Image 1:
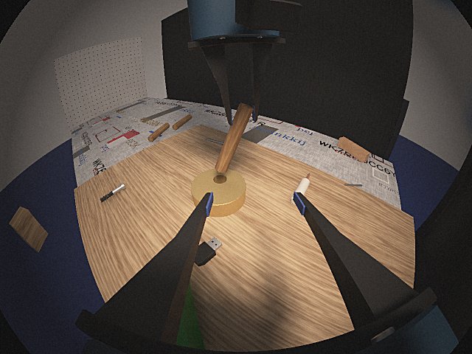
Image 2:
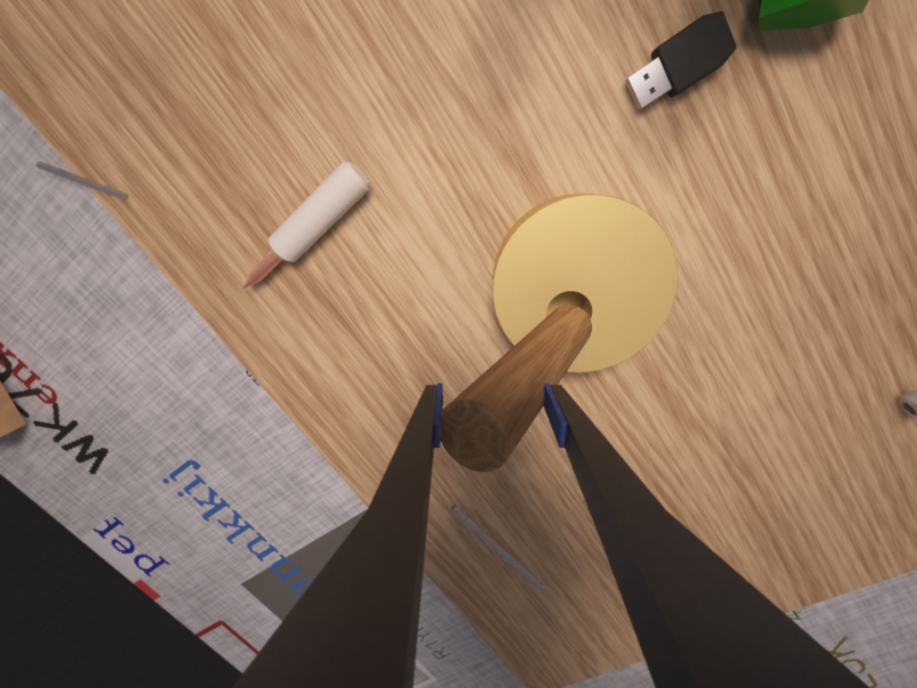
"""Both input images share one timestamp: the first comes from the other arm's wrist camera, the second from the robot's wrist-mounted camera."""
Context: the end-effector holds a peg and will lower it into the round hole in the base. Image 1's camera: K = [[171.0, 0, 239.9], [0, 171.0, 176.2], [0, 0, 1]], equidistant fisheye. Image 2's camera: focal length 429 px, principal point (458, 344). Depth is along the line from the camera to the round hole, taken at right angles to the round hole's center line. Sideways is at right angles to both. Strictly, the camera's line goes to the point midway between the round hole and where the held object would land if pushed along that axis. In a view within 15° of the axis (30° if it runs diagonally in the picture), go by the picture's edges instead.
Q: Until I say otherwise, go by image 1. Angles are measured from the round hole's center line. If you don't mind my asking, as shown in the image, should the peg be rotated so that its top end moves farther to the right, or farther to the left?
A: Its top end should move 21.7° farther to the left.
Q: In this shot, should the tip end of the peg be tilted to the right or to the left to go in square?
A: It should be tilted to the right.
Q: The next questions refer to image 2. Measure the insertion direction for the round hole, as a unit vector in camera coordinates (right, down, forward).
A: [0.09, -0.35, 0.93]
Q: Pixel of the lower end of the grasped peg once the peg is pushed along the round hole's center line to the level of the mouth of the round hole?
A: (564, 314)
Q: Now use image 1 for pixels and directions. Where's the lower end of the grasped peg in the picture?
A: (220, 169)
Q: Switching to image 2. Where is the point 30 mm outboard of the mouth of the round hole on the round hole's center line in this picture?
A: (582, 337)
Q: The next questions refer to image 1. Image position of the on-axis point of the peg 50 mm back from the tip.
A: (234, 135)
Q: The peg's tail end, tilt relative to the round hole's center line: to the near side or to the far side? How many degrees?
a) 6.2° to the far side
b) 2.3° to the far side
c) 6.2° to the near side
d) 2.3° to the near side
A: b
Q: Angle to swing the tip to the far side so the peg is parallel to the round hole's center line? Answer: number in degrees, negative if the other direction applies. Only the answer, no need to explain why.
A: +2.3
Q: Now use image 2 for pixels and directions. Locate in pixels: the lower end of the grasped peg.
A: (569, 326)
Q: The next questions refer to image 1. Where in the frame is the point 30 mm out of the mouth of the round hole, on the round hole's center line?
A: (218, 160)
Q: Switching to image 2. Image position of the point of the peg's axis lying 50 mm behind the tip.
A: (528, 373)
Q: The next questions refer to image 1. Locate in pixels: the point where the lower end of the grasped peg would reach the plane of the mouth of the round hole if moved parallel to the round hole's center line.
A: (221, 178)
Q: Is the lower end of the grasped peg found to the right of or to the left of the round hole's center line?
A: Right
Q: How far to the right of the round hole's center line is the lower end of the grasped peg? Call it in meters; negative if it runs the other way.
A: +0.0018
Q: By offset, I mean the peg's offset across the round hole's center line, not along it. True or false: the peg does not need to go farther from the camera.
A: True
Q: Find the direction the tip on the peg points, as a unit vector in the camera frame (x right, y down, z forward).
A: [-0.37, 0.78, 0.50]
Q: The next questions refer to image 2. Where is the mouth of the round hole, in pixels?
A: (569, 313)
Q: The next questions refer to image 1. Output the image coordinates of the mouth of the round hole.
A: (220, 179)
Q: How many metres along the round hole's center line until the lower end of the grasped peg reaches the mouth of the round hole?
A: 0.0147 m
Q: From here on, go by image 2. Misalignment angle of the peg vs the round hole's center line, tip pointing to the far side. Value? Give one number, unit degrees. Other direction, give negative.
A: +12.4
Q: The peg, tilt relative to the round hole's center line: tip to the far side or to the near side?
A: Far side
